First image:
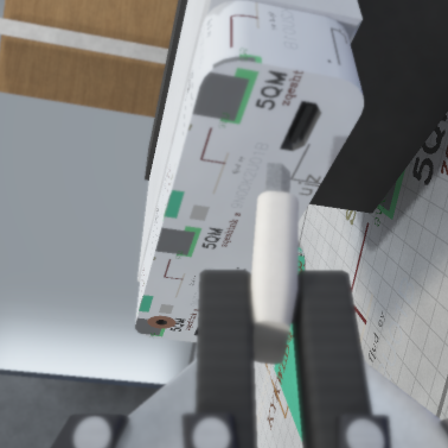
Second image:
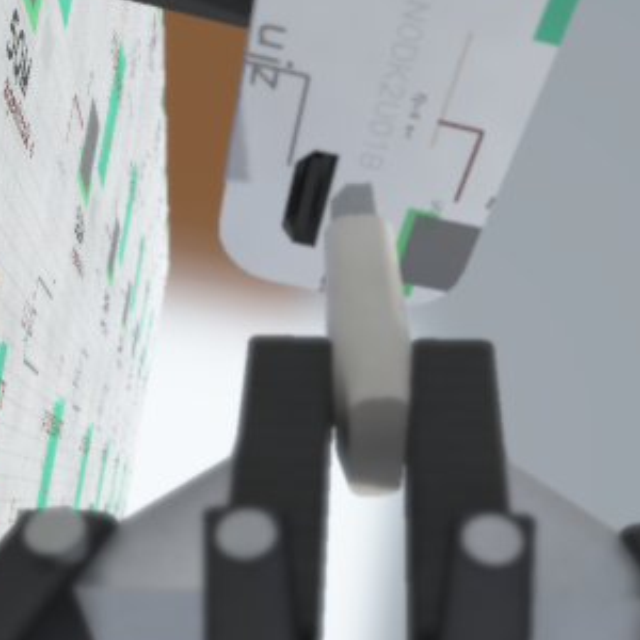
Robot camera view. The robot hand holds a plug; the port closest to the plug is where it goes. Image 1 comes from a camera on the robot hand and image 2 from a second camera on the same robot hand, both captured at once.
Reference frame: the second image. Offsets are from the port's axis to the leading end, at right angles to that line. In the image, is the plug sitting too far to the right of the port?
Yes
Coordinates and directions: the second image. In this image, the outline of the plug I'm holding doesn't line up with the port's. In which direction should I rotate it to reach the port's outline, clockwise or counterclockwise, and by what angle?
Clockwise, 13°.
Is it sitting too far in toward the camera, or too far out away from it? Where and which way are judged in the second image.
Too far in toward the camera
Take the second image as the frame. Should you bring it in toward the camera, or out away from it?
Out away from it
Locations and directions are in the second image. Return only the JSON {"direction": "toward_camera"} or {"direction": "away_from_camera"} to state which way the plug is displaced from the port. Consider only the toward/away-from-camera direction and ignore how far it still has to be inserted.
{"direction": "toward_camera"}
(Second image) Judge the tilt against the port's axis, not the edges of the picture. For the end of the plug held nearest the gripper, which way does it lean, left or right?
right
